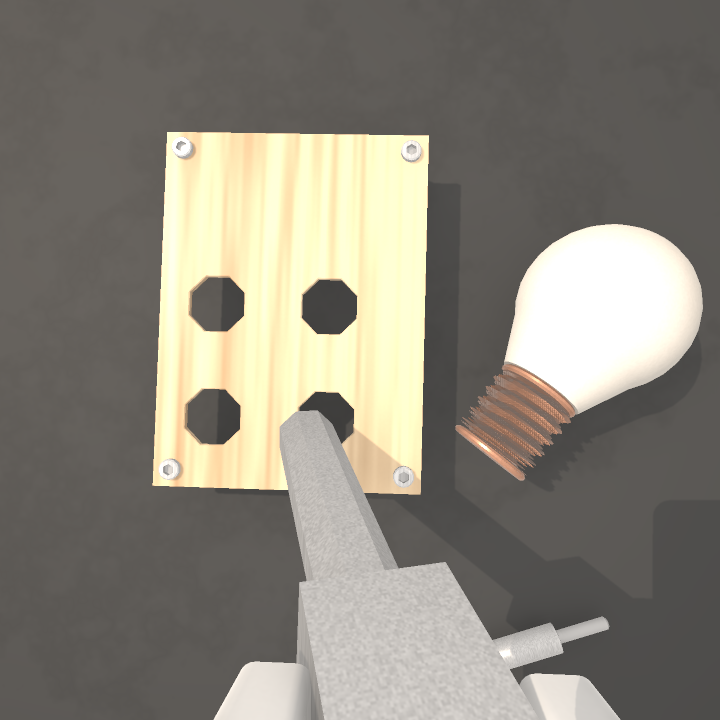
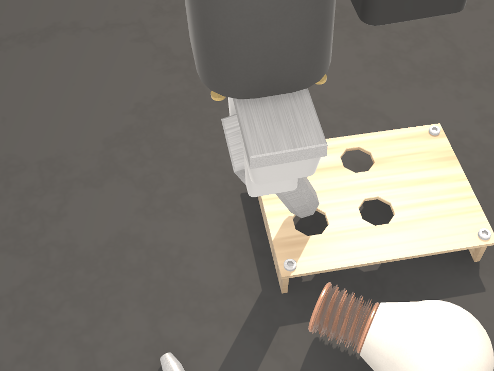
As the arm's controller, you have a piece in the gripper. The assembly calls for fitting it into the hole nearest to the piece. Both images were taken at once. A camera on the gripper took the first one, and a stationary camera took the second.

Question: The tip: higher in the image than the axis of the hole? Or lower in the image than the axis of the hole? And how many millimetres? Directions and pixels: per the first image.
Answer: lower, 3.0 mm

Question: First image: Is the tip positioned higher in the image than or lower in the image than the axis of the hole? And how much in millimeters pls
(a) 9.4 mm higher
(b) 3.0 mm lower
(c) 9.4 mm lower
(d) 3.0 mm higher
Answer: b

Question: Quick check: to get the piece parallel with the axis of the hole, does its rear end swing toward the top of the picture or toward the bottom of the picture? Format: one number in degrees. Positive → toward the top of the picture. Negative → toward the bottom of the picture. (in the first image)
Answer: 20

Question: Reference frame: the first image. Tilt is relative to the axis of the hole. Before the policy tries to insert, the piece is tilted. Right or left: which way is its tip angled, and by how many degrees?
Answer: Left, 16 degrees
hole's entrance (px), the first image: (325, 420)
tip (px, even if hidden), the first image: (305, 433)
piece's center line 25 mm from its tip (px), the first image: (320, 480)
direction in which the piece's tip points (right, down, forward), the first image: [-0.25, -0.31, 0.92]
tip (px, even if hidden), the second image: (303, 202)
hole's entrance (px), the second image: (310, 220)
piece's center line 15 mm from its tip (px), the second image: (298, 194)
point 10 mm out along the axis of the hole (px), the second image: (312, 209)
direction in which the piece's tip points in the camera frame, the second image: [0.27, 0.29, 0.92]
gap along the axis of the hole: 9.8 mm
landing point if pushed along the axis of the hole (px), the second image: (302, 214)
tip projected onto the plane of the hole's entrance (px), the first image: (309, 429)

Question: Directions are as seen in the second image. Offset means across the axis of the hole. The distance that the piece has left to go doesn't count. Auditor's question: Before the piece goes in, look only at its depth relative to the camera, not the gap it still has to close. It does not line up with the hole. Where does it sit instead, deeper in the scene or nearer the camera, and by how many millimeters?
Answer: Deeper in the scene, 3.5 mm

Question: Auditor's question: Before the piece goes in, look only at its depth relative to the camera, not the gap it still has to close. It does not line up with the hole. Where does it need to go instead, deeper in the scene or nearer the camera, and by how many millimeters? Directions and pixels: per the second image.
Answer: Nearer the camera, 3.5 mm
